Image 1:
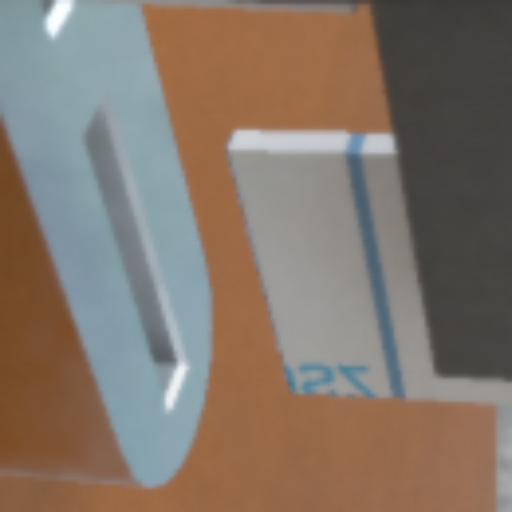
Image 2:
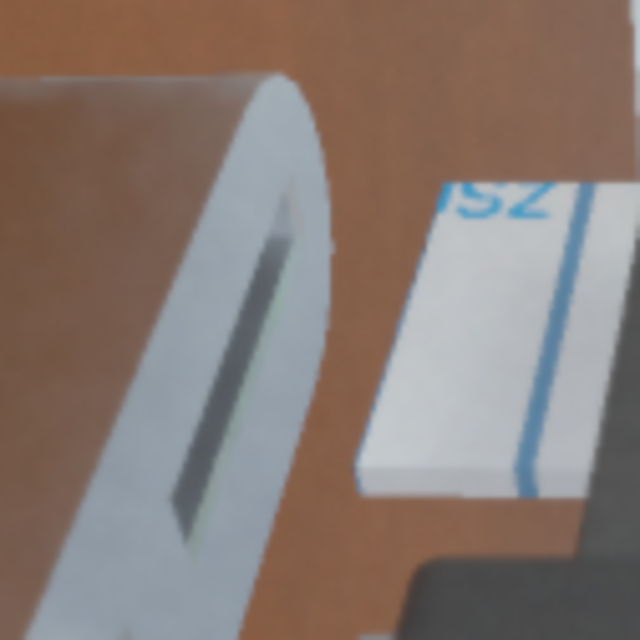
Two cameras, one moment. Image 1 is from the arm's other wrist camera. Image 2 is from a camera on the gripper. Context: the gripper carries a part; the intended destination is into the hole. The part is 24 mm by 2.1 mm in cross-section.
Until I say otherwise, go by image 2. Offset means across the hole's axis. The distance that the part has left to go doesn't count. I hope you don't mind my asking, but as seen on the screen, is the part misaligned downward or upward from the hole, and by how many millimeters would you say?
Upward, 1.3 mm
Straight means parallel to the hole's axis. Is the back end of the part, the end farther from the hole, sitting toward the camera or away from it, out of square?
Toward the camera
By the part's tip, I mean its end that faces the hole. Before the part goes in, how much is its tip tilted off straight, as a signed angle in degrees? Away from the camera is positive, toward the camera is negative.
+2°
